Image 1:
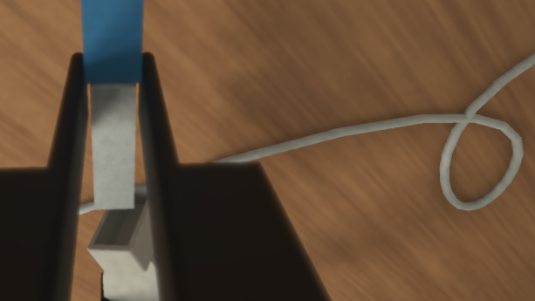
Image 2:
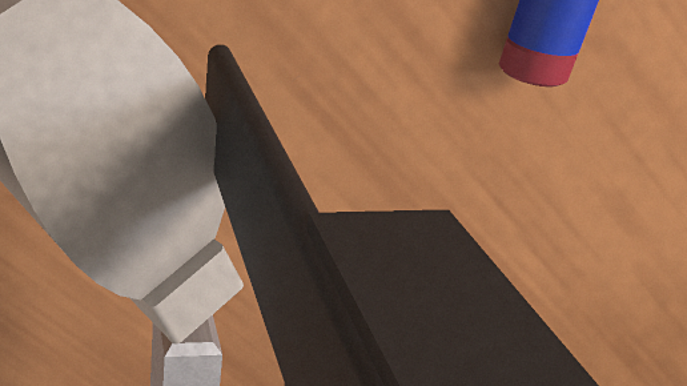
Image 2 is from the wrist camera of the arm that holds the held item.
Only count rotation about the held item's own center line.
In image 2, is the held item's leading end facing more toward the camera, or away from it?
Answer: away
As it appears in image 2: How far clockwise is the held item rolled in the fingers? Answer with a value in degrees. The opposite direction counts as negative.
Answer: -26
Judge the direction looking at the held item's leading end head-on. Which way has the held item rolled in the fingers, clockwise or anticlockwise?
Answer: clockwise
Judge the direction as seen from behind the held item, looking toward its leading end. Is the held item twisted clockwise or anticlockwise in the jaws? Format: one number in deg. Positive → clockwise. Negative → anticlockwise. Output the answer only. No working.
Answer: -26
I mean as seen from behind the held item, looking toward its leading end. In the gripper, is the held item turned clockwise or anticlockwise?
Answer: anticlockwise
